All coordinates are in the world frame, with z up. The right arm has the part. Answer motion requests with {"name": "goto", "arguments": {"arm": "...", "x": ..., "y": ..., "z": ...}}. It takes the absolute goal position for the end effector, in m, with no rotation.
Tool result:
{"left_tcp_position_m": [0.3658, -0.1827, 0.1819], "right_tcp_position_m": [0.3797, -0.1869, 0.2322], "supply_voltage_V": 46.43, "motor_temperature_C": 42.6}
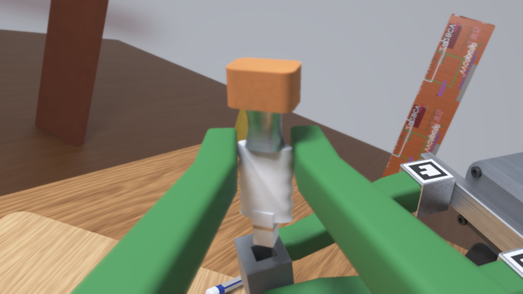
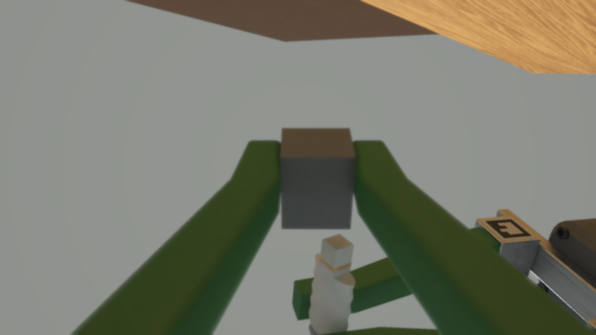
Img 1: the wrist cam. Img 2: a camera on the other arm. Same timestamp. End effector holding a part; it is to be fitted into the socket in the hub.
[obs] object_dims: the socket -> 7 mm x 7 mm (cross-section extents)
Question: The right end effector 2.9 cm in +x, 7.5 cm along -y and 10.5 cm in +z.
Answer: {"name": "goto", "arguments": {"arm": "right", "x": 0.4087, "y": -0.2619, "z": 0.3372}}
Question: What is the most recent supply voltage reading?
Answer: 46.43 V
